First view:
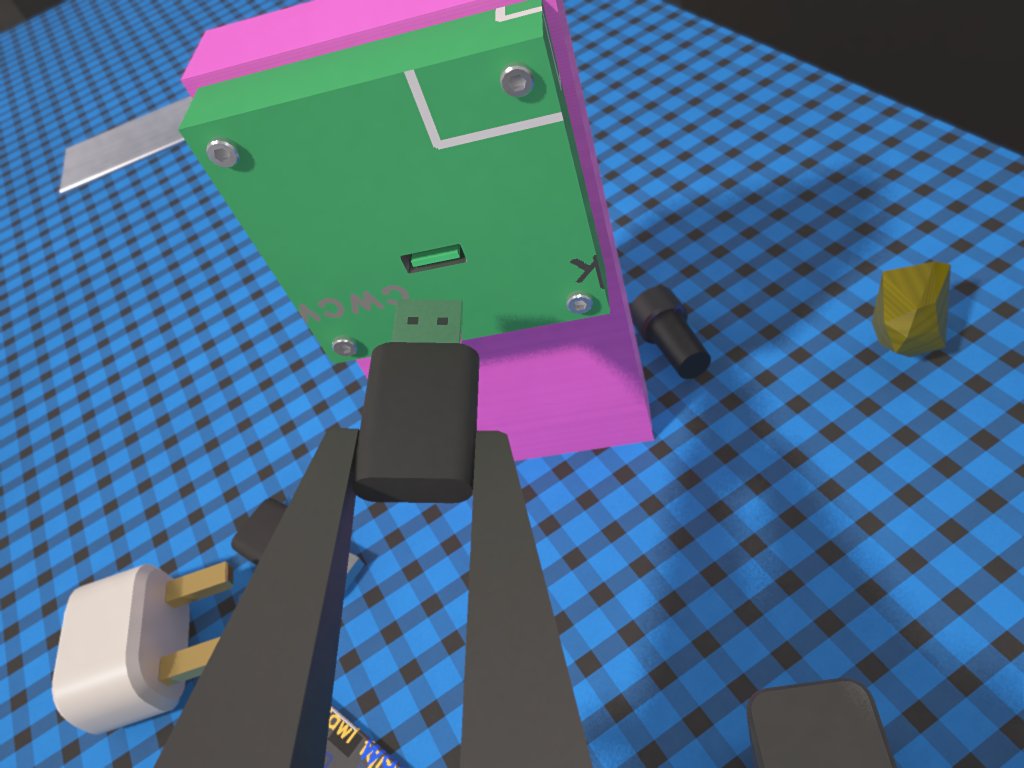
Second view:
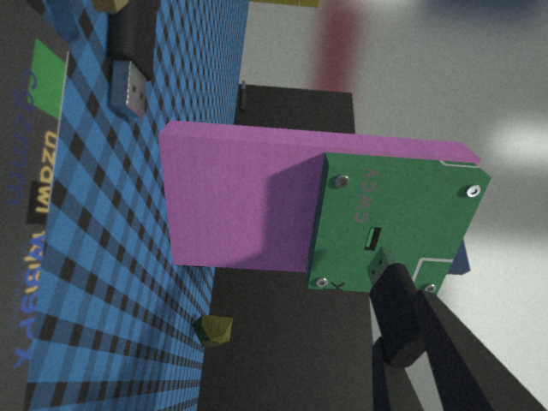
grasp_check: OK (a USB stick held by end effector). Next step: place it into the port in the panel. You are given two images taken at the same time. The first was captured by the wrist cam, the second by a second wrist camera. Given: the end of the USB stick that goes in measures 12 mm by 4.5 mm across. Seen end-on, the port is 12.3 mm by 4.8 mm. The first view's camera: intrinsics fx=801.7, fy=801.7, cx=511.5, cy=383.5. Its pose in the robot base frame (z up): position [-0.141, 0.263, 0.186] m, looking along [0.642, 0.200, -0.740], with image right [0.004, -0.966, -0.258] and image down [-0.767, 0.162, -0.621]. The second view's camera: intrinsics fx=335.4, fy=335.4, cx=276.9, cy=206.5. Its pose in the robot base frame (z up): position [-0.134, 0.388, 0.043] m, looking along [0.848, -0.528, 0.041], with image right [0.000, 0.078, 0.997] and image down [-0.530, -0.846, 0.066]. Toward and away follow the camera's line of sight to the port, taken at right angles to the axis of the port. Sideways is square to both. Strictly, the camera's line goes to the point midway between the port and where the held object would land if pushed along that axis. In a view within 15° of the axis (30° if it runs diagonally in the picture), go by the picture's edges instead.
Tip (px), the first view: [430, 307]
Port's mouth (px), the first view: [433, 259]
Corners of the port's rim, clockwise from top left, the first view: [399, 256], [459, 243], [467, 262], [408, 274]
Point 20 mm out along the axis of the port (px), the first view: [426, 333]
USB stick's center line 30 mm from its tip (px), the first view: [417, 438]
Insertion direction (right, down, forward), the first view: [0.00, -0.77, 0.64]
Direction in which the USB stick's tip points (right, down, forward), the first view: [0.00, -0.77, 0.64]
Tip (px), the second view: [378, 258]
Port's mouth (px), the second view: [372, 239]
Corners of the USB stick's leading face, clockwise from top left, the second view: [381, 245], [391, 249], [375, 271], [365, 268]
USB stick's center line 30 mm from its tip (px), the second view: [402, 322]
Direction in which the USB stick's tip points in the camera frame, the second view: [0.00, -0.53, 0.85]
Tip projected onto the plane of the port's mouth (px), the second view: [370, 239]
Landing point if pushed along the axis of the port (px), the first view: [435, 262]
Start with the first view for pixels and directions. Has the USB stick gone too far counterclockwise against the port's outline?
No
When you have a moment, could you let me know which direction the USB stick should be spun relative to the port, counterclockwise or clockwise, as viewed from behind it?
Counterclockwise
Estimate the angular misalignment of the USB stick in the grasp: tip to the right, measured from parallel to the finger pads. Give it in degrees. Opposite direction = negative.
0
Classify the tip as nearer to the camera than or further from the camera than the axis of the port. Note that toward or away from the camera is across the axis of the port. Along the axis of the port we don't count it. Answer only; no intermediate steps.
Further
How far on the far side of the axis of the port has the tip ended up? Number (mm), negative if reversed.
0.7
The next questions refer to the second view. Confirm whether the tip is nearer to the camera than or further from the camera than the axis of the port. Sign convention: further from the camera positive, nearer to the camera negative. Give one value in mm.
-0.3
